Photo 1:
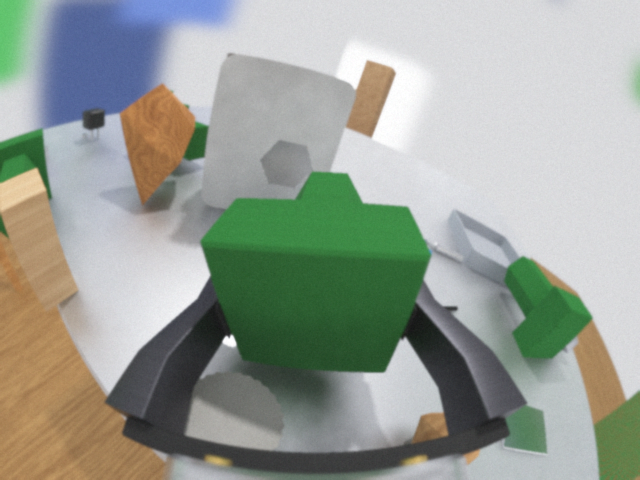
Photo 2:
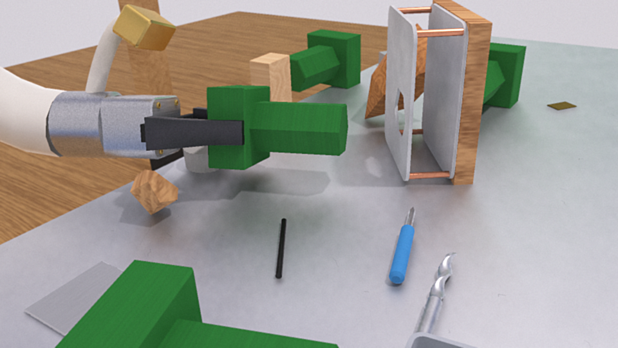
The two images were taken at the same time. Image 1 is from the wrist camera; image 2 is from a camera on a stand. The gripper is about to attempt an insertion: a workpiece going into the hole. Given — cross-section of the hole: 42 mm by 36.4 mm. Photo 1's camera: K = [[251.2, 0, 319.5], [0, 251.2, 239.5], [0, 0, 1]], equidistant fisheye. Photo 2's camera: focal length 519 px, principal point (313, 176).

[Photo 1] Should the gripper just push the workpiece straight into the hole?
No. Swing the workpiece's rear end 14 deg to the right and 8 deg further from the camera, pivoting on its tip. Roll it 16 deg clockwise, as seen from its rear end. Shift the workpiece 20 mm to the left and 13 mm nearer to the camera. Then push it straight in.
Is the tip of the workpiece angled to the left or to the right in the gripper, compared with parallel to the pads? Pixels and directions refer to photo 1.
right
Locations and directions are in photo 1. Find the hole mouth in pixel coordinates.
(286, 165)
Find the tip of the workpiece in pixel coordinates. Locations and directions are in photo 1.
(328, 199)
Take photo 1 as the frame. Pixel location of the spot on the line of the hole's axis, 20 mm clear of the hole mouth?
(288, 175)
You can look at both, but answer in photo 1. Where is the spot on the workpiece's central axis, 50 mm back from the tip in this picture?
(322, 245)
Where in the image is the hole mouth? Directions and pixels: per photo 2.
(399, 114)
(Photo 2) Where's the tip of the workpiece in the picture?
(343, 129)
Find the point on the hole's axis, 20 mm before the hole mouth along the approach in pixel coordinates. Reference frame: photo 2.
(374, 115)
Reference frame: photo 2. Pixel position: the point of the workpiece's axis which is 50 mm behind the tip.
(278, 126)
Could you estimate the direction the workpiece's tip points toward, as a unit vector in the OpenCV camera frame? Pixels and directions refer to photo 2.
[0.97, 0.06, -0.22]
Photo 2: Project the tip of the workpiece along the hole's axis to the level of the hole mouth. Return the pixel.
(405, 126)
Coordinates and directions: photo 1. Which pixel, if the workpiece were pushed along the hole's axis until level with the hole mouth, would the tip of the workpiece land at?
(316, 172)
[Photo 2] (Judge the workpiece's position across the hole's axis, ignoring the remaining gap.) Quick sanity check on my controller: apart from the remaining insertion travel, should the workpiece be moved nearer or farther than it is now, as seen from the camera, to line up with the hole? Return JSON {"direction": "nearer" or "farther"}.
{"direction": "farther"}
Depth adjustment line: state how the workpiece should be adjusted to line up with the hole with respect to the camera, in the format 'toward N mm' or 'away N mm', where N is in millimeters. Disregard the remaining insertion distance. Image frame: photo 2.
away 22 mm
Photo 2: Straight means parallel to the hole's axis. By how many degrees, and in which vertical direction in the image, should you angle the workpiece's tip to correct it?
5° up
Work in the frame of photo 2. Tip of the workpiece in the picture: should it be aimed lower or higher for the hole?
higher
